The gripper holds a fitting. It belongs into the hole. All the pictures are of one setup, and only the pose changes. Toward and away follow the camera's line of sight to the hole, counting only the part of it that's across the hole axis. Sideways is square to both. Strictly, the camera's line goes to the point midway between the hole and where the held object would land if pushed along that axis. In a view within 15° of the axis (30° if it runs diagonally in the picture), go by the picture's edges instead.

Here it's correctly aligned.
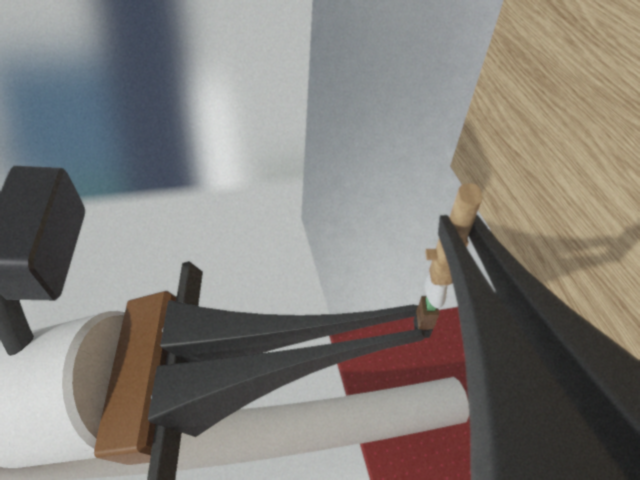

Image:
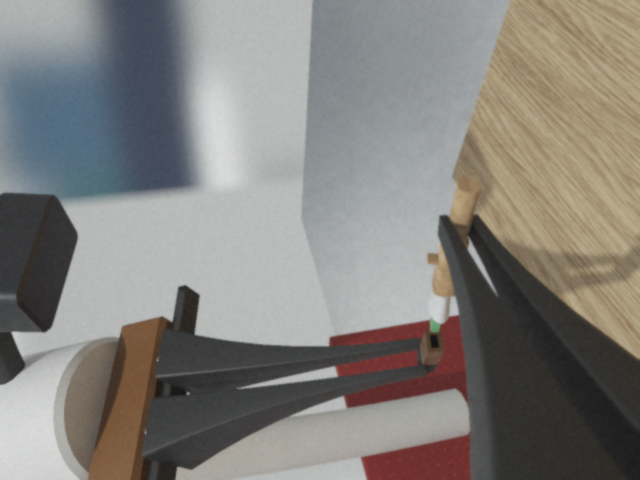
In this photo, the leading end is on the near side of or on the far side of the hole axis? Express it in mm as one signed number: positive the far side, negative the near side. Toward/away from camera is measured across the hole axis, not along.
4
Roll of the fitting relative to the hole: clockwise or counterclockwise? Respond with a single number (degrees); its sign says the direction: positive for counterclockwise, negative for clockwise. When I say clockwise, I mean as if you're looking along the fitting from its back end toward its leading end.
-5.7
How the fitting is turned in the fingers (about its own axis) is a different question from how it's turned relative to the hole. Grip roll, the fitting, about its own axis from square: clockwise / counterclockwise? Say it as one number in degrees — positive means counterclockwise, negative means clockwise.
-5.7
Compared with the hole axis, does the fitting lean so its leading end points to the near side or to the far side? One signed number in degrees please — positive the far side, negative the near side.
-9.8
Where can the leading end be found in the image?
(434, 326)
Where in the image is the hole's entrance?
(434, 341)
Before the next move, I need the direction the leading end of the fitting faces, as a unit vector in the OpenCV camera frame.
[0.02, 0.71, 0.71]

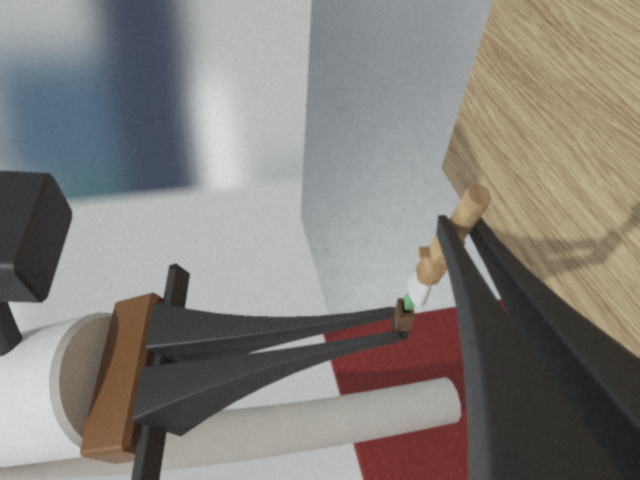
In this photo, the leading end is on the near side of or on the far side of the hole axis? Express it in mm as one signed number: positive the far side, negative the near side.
-1
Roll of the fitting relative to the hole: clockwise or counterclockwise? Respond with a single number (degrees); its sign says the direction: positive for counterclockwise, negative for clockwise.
0.0
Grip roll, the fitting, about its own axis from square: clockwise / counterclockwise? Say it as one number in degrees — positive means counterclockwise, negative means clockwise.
0.0
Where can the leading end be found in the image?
(407, 303)
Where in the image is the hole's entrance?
(406, 307)
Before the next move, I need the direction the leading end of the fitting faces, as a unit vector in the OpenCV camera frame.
[-0.15, 0.55, 0.82]

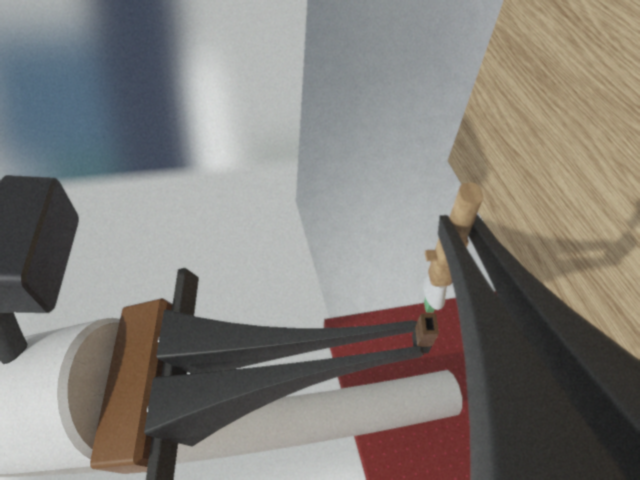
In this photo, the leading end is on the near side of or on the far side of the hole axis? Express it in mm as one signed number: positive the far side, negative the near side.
5
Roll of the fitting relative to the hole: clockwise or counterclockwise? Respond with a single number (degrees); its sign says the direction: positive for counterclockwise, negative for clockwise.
2.9
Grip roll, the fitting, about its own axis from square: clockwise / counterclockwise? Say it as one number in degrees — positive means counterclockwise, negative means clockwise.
2.9
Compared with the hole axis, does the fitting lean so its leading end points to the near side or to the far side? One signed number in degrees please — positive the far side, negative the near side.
-2.6
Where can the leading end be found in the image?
(428, 306)
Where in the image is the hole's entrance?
(429, 323)
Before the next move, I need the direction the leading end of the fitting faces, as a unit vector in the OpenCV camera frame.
[0.01, 0.57, 0.82]

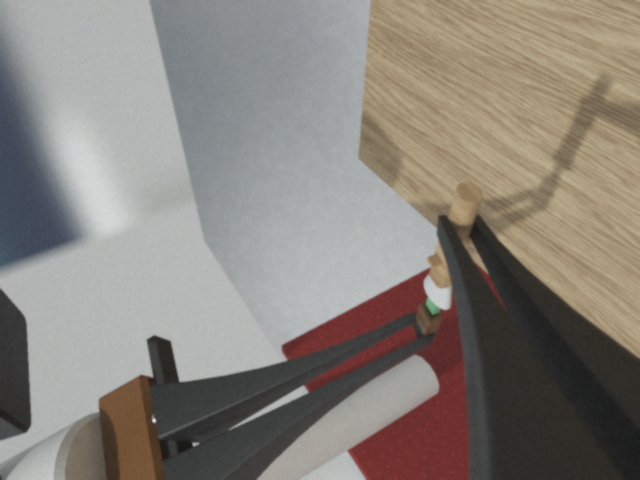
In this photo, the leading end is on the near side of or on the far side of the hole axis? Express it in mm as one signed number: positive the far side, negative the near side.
0
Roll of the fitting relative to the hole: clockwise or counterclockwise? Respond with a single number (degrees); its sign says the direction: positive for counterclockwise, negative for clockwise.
3.2
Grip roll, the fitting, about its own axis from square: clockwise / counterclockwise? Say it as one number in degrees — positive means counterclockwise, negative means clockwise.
22.5
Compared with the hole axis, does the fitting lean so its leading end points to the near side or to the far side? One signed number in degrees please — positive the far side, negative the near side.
-1.3
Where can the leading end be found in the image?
(432, 308)
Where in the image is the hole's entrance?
(431, 309)
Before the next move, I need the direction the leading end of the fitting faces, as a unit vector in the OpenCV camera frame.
[0.03, 0.58, 0.81]

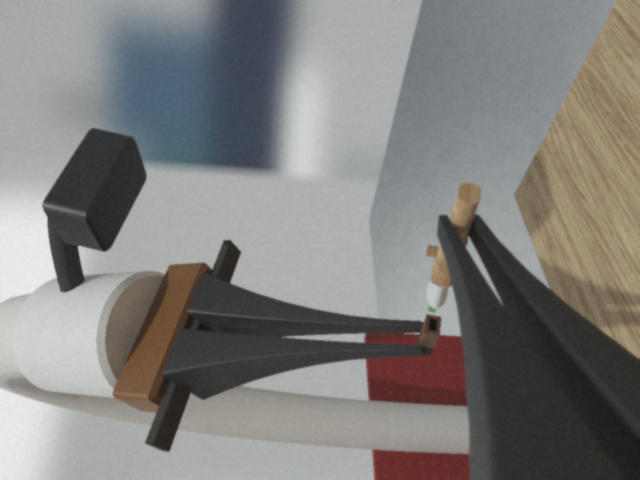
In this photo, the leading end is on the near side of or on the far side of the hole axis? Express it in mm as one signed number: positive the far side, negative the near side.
2
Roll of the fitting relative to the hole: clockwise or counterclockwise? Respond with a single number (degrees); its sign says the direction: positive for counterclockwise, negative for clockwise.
-1.8
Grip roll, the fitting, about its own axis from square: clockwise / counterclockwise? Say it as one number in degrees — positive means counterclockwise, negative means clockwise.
-15.0
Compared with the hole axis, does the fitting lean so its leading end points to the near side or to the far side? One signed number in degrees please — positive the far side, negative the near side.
-0.3
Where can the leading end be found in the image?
(432, 306)
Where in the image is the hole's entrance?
(433, 324)
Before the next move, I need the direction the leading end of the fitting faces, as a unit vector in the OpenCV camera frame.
[0.03, 0.57, 0.82]

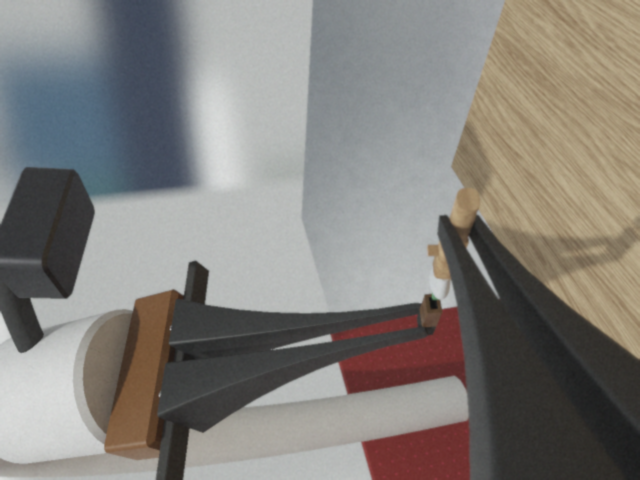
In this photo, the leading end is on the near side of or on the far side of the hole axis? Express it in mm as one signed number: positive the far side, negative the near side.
2
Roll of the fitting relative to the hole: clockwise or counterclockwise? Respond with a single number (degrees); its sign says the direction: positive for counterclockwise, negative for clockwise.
-3.5
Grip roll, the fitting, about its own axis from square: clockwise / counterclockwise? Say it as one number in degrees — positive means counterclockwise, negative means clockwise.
-3.4
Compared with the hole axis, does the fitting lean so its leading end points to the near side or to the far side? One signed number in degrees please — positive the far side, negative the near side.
6.2
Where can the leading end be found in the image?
(435, 293)
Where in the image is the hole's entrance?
(433, 303)
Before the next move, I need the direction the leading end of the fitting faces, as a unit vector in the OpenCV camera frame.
[0.07, 0.48, 0.88]

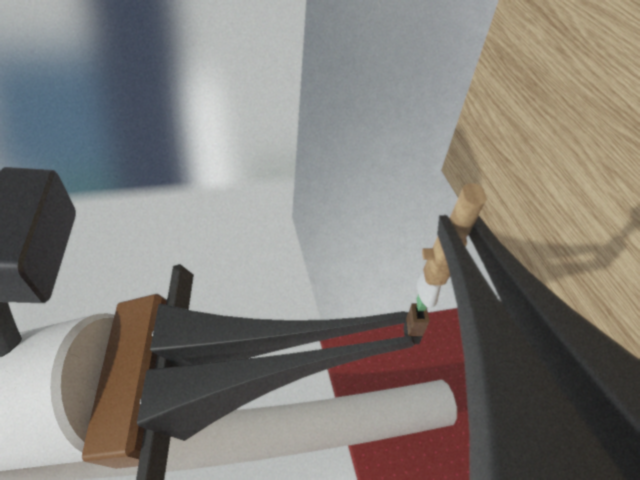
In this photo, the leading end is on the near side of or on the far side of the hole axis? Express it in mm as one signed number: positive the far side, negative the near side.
1
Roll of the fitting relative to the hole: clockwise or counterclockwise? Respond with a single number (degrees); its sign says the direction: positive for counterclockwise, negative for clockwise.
1.6
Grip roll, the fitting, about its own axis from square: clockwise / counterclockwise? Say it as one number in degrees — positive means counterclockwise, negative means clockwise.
1.6
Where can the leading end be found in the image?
(420, 304)
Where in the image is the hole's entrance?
(420, 312)
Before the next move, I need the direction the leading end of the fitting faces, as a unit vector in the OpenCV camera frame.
[-0.05, 0.56, 0.83]
